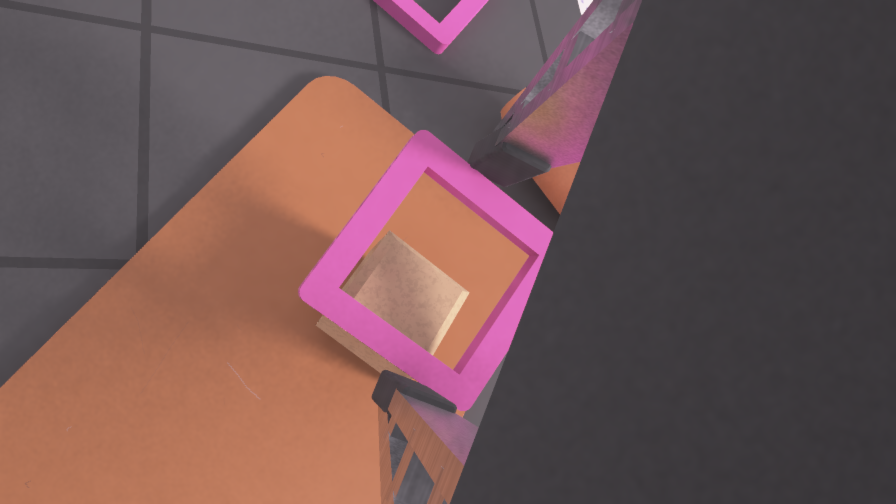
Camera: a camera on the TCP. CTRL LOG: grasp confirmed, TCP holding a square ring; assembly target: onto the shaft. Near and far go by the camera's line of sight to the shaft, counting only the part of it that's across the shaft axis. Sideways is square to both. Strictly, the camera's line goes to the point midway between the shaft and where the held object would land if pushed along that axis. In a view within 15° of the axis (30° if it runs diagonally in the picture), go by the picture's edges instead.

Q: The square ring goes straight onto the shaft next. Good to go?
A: No. Swing the square ring's rear end 9.2 degrees toward the top of the picture and 20.0 degrees further from the camera, pivoting on its leading end. Twist it 2.0 degrees clockwise, as seen from its rear end. Move the square ring 3.9 mm nearer to the camera. Then push it straight on.
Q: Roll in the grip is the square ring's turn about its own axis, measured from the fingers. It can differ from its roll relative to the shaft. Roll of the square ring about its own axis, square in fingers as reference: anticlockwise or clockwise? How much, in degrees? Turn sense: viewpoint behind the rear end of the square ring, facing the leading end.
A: 13.1 degrees clockwise
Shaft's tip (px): (409, 297)
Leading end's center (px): (436, 270)
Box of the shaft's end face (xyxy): [350, 239, 462, 357]
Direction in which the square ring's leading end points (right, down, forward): [-0.28, 0.04, 0.96]
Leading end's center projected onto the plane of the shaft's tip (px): (420, 283)
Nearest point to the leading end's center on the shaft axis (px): (425, 284)
